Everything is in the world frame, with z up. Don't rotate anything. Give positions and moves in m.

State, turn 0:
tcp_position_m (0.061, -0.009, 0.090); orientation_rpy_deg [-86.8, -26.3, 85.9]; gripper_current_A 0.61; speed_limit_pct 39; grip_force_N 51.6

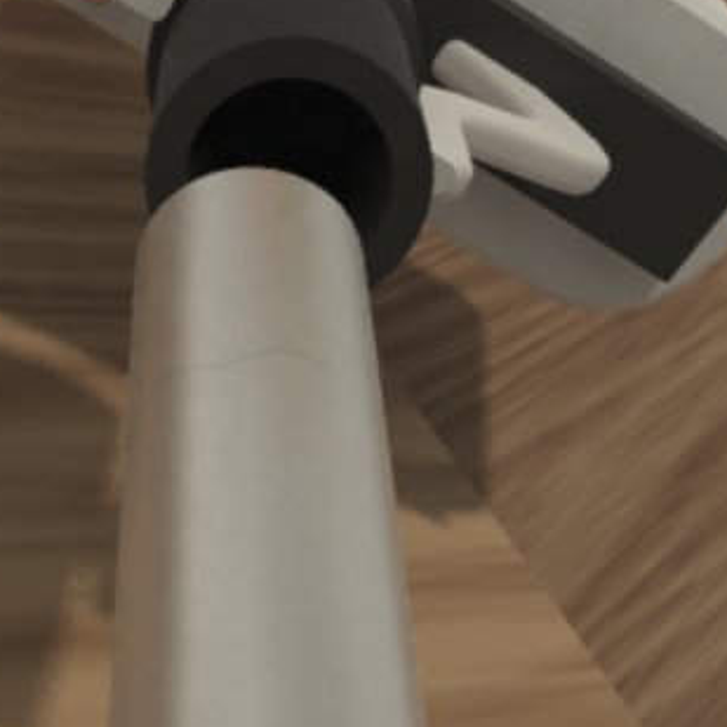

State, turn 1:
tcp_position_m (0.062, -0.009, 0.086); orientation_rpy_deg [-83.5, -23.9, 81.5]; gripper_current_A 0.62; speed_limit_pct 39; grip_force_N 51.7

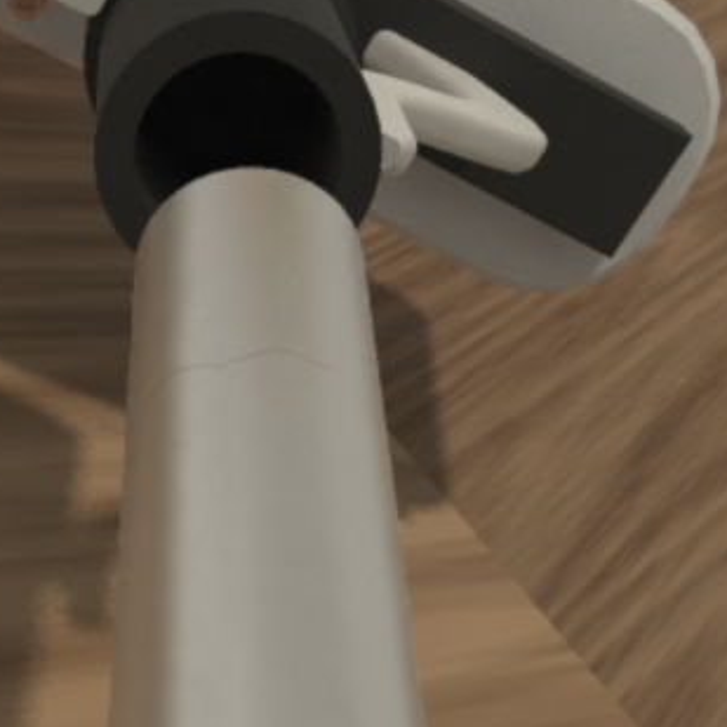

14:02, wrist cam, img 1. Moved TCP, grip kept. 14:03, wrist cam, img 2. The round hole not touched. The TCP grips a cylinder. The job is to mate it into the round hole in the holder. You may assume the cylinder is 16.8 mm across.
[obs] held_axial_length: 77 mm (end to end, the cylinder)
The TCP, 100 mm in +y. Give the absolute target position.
(0.062, 0.091, 0.086)

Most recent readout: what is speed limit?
39%
